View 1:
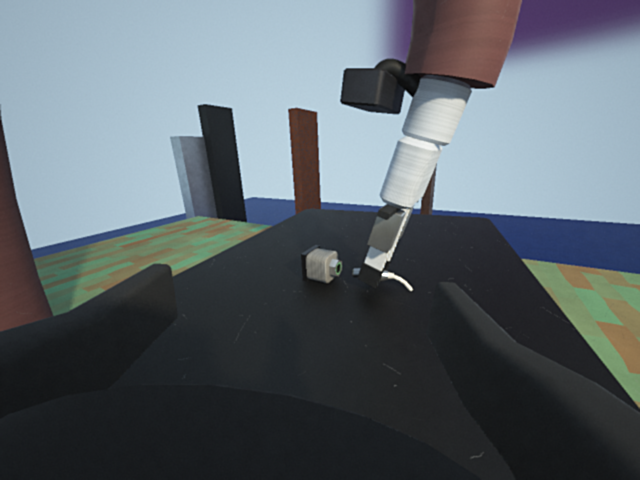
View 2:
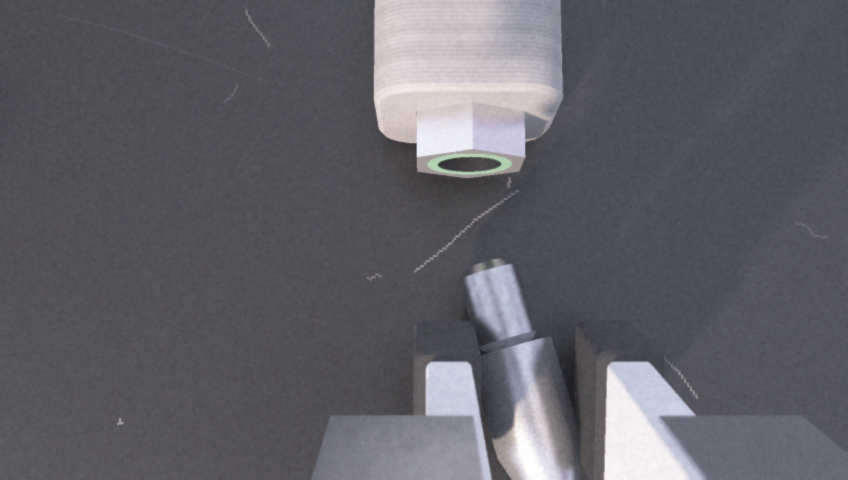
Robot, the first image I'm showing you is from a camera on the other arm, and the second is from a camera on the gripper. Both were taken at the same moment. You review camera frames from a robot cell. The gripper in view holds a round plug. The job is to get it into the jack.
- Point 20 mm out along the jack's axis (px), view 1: (355, 271)
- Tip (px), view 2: (485, 264)
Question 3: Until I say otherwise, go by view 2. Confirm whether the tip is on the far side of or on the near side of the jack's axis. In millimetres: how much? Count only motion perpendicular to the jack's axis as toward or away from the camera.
3.3 mm to the far side
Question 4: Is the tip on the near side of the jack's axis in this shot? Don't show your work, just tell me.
No
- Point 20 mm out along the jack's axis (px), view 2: (470, 287)
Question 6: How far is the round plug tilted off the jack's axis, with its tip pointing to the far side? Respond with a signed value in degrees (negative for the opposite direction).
-1
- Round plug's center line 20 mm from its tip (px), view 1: (371, 274)
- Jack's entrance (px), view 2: (469, 164)
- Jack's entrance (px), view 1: (338, 268)
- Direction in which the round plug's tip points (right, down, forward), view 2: [-0.27, -0.95, 0.15]
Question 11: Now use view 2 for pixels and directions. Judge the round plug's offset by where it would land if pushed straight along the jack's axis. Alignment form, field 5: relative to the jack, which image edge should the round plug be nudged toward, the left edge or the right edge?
Left edge
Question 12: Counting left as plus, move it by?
2.4 mm
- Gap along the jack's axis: 15.8 mm
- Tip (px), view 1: (352, 272)
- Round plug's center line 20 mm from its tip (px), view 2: (520, 384)
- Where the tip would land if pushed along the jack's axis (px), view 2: (484, 169)
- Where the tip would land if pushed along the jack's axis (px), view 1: (339, 269)
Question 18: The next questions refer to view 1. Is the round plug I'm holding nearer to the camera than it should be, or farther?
It's farther than it should be.
